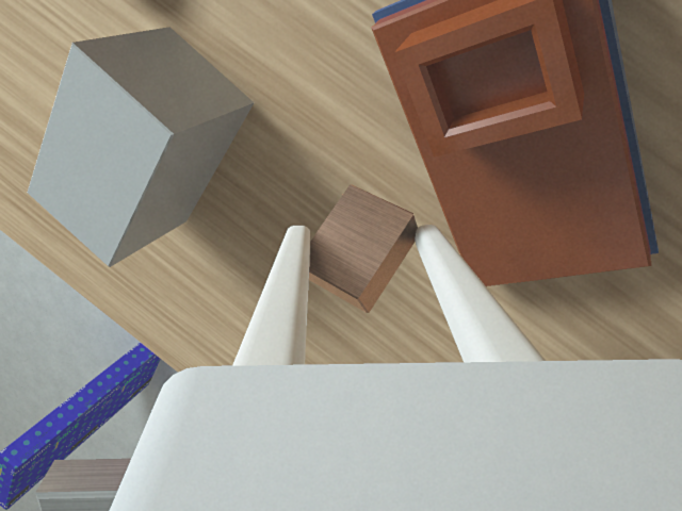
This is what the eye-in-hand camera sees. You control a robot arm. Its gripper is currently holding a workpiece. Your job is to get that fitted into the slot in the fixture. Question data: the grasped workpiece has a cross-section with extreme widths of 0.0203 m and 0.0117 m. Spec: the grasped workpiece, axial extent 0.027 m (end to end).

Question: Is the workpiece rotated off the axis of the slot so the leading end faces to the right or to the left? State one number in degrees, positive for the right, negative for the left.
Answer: 6

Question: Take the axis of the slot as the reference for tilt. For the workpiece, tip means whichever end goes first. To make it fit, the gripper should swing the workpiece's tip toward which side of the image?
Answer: Left

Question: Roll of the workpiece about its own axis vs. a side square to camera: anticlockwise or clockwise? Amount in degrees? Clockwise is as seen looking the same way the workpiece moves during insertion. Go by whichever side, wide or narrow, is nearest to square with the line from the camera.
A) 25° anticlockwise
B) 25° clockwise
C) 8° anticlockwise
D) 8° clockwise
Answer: A

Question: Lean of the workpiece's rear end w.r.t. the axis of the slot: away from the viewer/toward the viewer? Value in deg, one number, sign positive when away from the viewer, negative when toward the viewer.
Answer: 36

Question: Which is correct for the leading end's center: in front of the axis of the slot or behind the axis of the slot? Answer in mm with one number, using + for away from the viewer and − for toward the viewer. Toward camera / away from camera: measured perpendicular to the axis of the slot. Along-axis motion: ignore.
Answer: 35.4

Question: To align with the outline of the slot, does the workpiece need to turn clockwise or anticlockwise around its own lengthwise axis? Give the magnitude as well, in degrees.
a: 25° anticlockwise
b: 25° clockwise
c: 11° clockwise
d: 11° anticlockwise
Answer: a

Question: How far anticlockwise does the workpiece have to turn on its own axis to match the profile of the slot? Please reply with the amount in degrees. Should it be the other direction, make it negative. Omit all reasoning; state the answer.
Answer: 25

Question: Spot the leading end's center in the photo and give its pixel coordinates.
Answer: [385, 208]

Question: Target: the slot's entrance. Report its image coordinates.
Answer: [485, 85]

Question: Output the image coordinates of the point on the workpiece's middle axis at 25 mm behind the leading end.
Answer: [335, 283]

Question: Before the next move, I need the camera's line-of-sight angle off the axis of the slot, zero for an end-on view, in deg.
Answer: 21°

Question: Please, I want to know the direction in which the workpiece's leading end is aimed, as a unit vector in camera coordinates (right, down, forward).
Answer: [0.55, -0.81, 0.20]

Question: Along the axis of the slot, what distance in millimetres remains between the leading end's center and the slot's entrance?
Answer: 17.3 mm

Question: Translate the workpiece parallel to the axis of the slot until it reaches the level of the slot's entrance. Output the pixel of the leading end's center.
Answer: [402, 178]

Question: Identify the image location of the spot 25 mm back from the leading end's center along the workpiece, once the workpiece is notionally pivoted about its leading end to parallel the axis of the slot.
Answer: [355, 261]
